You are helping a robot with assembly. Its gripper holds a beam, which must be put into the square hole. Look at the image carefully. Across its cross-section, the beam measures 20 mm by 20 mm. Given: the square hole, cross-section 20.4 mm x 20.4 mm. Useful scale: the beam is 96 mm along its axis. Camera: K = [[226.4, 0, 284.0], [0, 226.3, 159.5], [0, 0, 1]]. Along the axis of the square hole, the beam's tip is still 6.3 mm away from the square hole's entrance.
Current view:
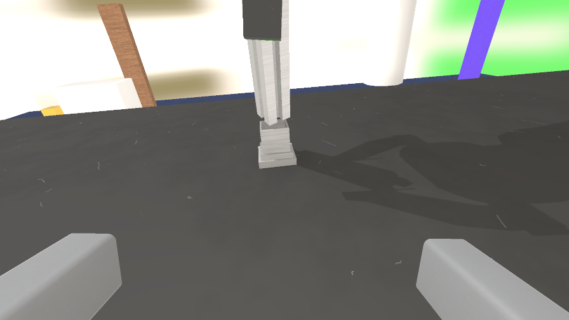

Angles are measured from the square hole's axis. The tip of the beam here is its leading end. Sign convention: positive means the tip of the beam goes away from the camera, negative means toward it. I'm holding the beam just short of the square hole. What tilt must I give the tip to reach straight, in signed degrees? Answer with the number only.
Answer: -18

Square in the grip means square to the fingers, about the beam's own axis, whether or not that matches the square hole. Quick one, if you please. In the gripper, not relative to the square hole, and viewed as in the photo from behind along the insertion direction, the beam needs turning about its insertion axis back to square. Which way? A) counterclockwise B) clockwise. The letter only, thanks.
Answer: B

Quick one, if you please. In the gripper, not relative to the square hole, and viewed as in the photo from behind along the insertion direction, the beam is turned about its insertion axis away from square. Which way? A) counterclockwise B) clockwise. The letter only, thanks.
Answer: A

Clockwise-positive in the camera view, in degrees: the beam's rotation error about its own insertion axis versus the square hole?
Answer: -26°

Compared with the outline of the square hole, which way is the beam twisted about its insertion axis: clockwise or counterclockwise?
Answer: It's twisted counterclockwise.

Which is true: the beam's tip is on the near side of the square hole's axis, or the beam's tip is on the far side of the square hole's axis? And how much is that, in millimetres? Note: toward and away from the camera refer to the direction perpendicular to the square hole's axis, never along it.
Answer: Hard to tell from this view: probably between 1.0 mm to the near side and 9.0 mm to the far side. A closer look or another angle would help.
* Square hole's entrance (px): [273, 124]
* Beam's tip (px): [273, 115]
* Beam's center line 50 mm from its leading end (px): [268, 53]
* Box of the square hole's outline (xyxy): [261, 119, 287, 129]
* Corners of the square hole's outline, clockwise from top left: [261, 121], [284, 119], [287, 127], [261, 129]
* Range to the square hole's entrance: 19.1 cm
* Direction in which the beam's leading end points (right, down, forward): [0.03, 0.69, 0.72]
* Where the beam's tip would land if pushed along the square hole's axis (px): [274, 122]
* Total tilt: 18 deg
